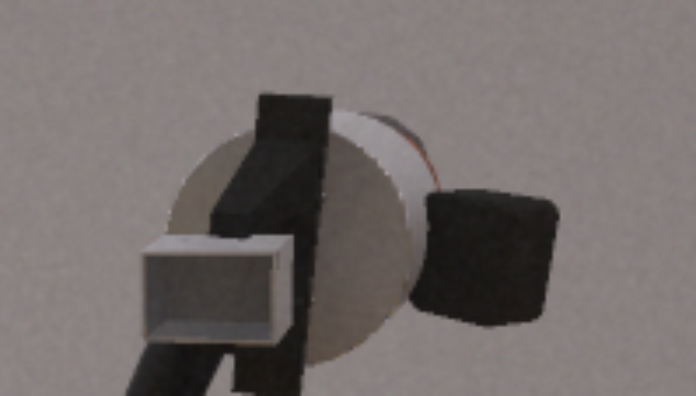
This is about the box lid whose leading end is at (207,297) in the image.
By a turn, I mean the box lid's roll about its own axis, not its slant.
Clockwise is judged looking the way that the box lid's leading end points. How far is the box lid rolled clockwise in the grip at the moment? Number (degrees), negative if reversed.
+5
